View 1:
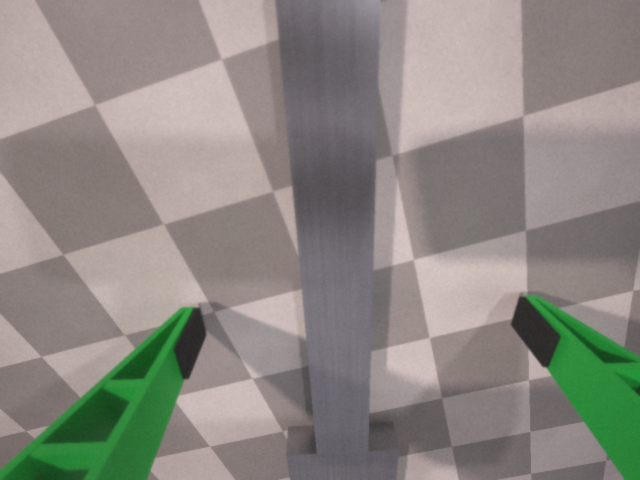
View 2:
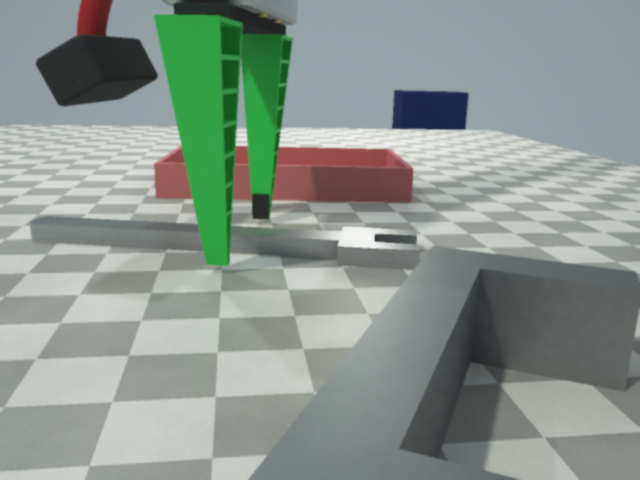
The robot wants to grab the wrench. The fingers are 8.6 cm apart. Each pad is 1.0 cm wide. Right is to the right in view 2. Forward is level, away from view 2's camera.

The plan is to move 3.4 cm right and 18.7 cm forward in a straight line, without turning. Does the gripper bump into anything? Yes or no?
Yes
